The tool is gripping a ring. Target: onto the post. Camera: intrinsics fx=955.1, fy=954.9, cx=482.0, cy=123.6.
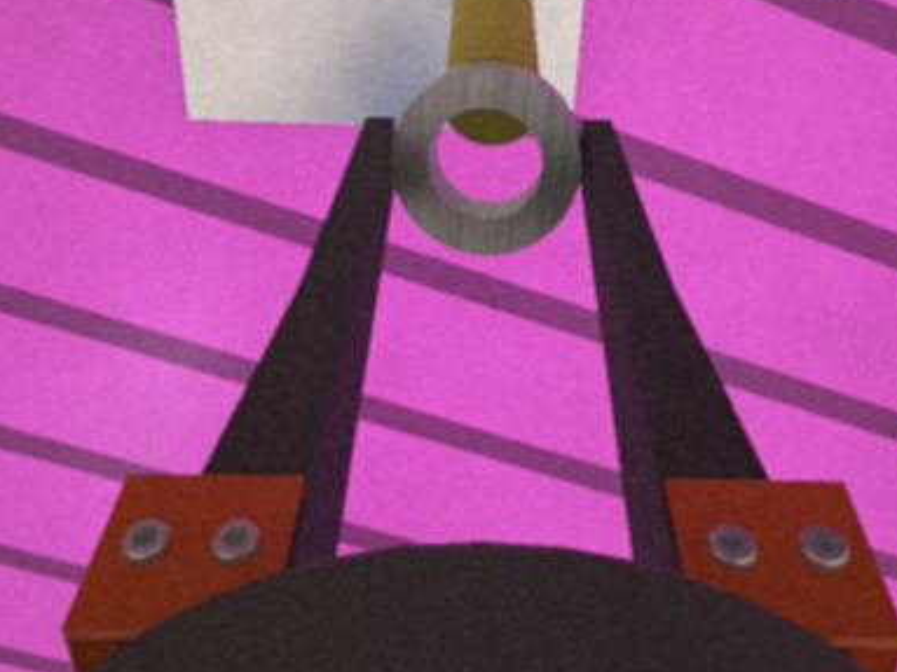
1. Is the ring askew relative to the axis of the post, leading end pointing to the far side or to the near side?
far side

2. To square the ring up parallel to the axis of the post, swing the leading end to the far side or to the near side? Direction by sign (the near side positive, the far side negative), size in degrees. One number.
17

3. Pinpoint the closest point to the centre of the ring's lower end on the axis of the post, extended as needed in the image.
(492, 114)

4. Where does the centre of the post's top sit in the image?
(492, 102)

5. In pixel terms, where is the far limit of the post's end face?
(492, 146)

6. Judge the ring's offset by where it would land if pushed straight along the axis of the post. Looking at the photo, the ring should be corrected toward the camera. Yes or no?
Yes

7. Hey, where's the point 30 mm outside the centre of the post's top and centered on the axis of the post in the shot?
(492, 186)

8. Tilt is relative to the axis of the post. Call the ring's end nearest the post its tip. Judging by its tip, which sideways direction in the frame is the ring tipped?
Right

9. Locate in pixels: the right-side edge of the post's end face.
(542, 102)

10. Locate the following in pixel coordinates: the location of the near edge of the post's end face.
(492, 56)

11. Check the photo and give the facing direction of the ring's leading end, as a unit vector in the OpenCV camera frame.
[0.10, -0.19, 0.98]

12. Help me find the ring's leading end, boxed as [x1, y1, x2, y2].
[403, 60, 581, 235]

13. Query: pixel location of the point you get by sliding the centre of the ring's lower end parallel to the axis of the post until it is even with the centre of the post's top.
(491, 136)

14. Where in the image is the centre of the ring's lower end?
(491, 149)

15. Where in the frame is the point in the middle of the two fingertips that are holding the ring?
(488, 146)
